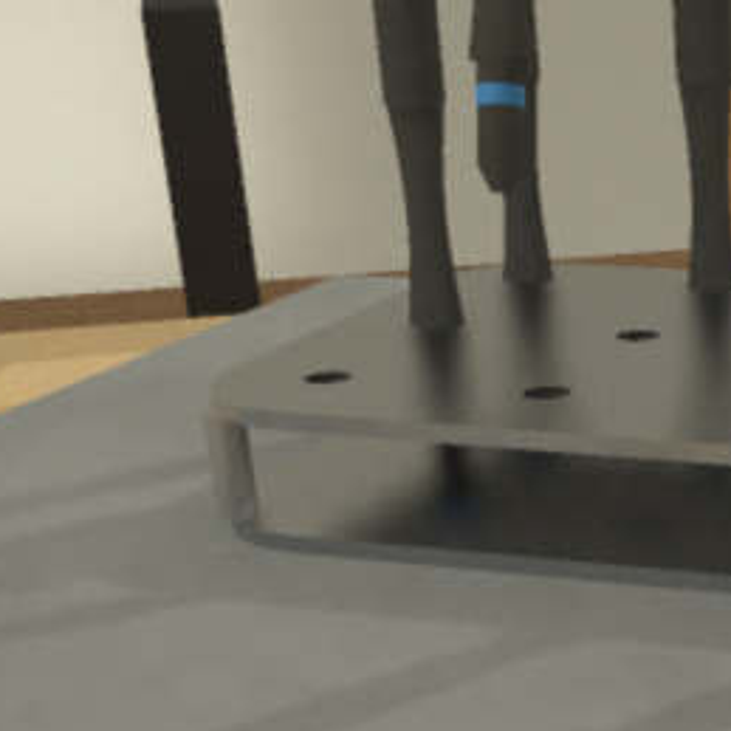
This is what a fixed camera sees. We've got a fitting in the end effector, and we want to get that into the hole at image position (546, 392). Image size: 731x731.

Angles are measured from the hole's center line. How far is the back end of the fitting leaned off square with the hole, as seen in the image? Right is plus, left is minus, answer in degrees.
4°

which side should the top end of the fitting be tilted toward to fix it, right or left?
left

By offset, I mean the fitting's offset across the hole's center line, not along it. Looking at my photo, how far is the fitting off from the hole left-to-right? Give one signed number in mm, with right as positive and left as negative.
-3.3 mm

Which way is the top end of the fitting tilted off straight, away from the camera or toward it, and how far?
Away from the camera, 14 degrees

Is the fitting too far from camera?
Yes

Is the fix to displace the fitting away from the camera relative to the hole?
No
